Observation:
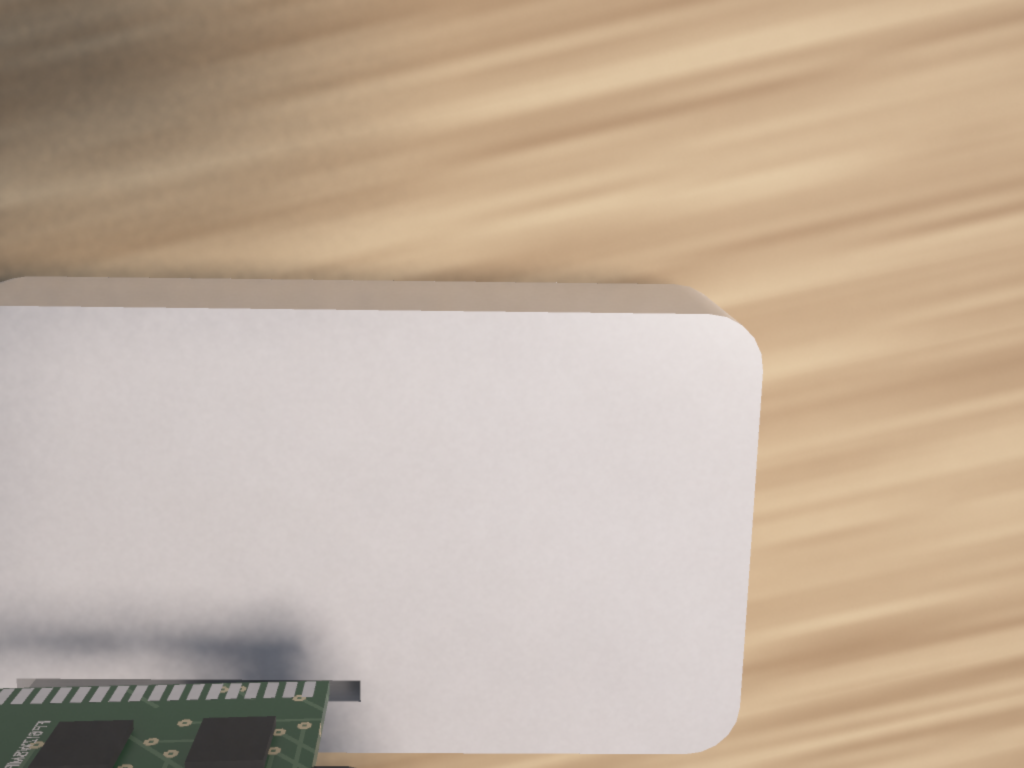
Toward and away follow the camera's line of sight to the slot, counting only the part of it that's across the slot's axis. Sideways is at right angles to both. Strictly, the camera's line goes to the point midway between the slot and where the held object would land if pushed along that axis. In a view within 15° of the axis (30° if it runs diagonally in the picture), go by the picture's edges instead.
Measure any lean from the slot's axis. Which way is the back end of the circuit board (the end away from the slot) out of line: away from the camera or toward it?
Toward it
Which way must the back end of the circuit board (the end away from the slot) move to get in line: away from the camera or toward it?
Away from the camera
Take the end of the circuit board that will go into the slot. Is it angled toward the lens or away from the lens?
Away from the lens
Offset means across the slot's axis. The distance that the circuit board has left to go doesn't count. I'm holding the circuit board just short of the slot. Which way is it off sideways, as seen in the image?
Left.
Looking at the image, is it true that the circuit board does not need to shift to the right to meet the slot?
No
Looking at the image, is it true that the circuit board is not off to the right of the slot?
Yes
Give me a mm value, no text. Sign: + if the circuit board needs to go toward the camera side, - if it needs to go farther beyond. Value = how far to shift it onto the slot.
-5
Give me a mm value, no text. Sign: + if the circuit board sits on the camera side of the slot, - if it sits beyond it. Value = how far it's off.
5
